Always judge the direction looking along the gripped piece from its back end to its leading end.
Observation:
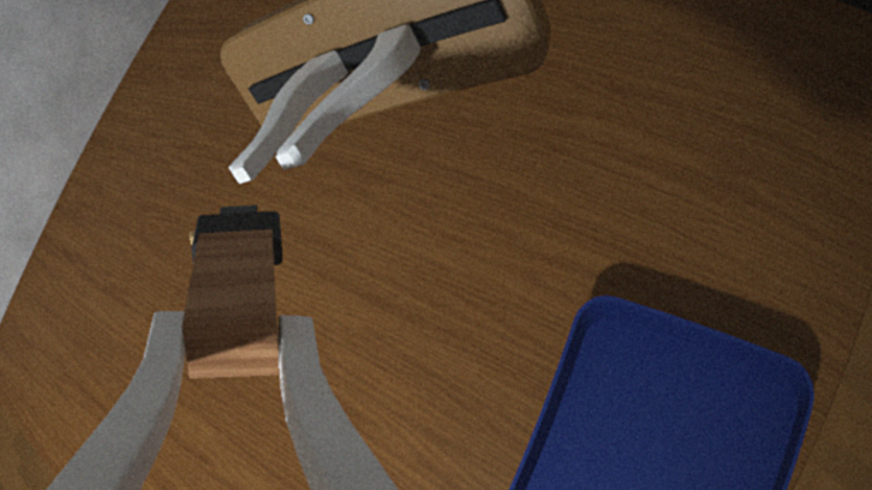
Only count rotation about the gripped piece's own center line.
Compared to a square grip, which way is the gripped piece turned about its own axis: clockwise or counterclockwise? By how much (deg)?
6° counterclockwise
